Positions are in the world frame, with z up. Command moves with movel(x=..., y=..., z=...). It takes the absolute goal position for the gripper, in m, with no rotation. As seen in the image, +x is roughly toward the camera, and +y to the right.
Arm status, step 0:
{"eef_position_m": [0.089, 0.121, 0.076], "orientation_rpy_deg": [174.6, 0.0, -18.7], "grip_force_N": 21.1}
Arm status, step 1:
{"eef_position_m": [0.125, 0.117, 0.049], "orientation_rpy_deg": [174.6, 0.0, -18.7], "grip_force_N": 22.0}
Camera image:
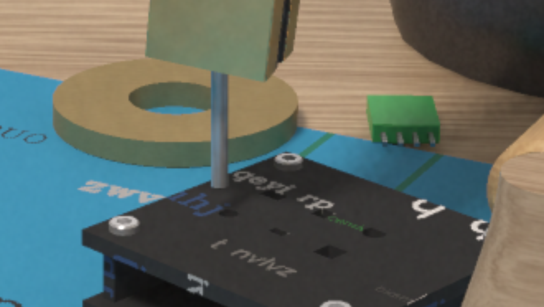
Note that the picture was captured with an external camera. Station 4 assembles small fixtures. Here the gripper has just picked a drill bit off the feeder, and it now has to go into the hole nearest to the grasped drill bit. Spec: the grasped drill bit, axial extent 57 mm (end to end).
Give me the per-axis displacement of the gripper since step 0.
[0.036, -0.004, -0.027]
